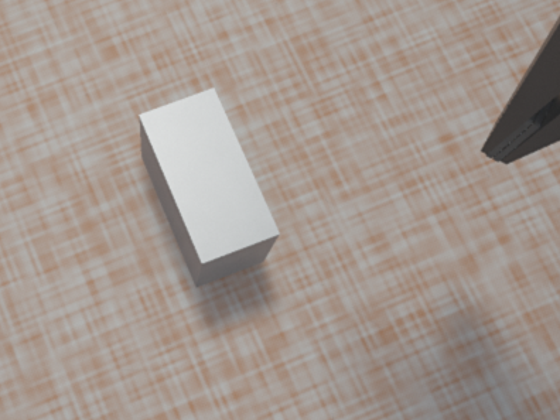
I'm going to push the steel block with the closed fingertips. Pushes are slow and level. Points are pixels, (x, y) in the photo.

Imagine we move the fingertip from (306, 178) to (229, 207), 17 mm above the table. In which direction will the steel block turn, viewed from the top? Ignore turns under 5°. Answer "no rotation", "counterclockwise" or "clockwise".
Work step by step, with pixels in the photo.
In the photo, it goes mostly left.
The center of mass is at (204, 192).
The push's line passes below the center of mass.
Pushing left, below the center of mass, turns it clockwise.
Answer: clockwise
